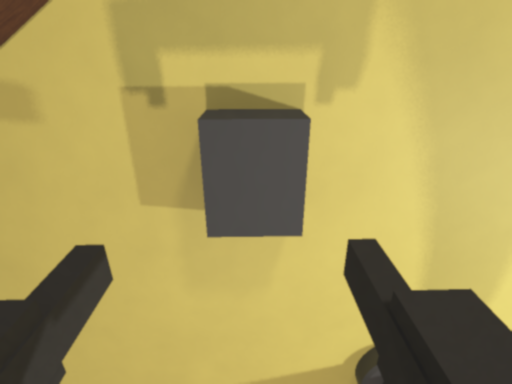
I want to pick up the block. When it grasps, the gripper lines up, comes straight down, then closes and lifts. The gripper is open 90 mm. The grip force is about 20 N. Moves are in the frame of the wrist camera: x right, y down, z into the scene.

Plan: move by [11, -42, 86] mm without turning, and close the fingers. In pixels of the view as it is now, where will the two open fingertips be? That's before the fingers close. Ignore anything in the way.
[189, 168] and [322, 165]

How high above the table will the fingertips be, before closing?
19 mm

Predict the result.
It's held firmly, and lifts cleanly.

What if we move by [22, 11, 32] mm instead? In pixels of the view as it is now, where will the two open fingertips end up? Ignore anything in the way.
[186, 267] and [369, 263]

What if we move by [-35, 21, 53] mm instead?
[93, 275] and [253, 272]

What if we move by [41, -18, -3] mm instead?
[215, 214] and [455, 209]

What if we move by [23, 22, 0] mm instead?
[170, 317] and [404, 311]

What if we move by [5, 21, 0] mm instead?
[124, 315] and [358, 309]

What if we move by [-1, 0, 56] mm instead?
[156, 237] and [313, 234]

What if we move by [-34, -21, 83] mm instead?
[121, 199] and [256, 196]
